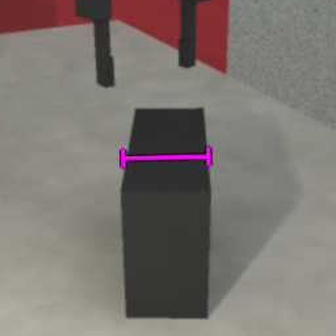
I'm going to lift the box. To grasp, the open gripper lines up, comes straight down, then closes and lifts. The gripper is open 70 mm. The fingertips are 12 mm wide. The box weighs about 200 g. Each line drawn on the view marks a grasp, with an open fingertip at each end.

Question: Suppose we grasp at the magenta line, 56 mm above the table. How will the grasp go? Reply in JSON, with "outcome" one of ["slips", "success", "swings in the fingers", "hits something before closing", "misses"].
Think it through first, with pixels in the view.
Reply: Open fingertips: (123, 158) and (208, 156)
Way in: clear.
The fingers overlap it by 39 mm from their tips.
Width at the pads: 55 mm
Once gripped, the pads press on it head-on.
Weight: about 200 g
Center of mass: (168, 203), 67 mm horizontally from the middle of where it's gripped
The pads can hold that.
Answer: {"outcome": "success"}
